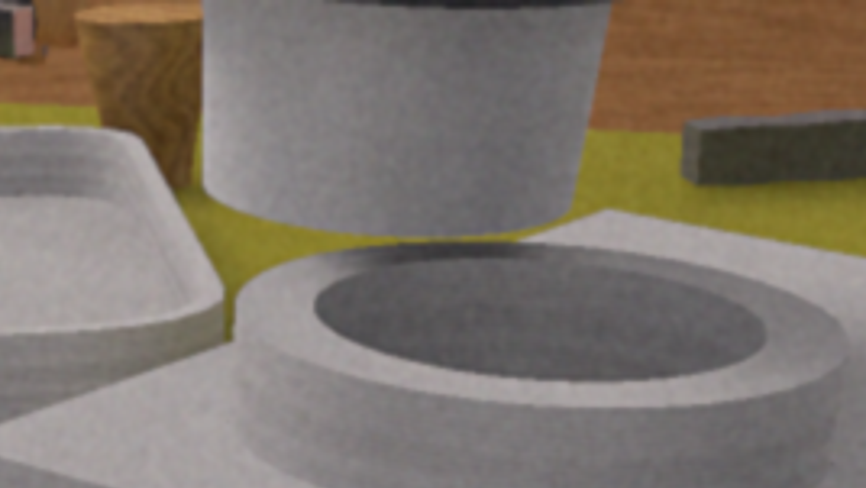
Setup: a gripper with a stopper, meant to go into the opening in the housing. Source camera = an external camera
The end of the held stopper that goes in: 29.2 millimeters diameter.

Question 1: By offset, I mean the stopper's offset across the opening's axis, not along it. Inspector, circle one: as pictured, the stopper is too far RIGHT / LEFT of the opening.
Left
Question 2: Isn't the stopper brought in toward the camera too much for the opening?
No
